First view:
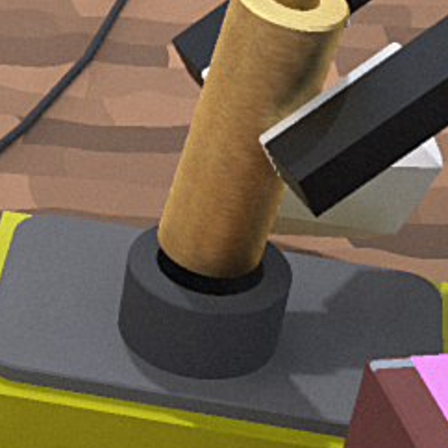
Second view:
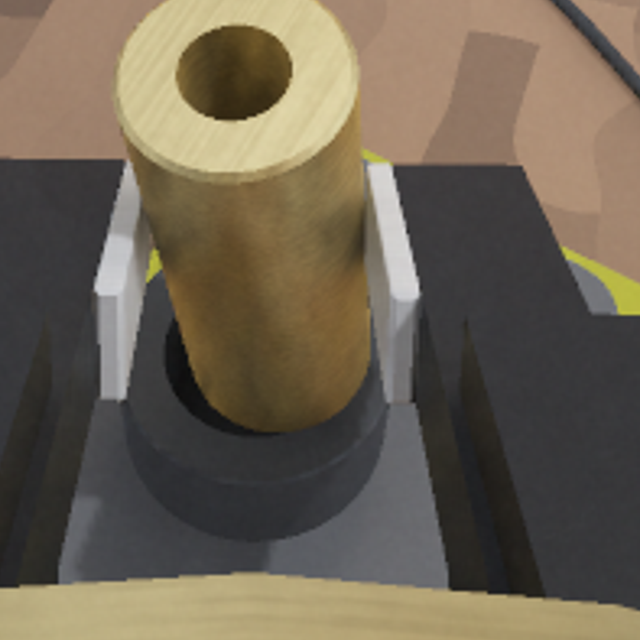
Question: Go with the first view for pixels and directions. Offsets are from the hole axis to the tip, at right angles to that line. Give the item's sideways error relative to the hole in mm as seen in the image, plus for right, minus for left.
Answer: -0.9 mm
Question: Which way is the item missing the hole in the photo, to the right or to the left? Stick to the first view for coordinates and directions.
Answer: It's missing it to the left.
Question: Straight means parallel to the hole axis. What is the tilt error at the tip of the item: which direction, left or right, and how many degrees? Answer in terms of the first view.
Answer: Left, 7°
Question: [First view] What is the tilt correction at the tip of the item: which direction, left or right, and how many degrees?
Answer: Right, 7°
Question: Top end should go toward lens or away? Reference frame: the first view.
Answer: away
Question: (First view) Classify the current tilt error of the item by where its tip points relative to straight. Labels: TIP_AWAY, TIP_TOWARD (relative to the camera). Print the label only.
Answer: TIP_AWAY
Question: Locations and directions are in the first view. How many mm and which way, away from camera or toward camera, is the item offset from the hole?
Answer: 2.5 mm away from the camera.
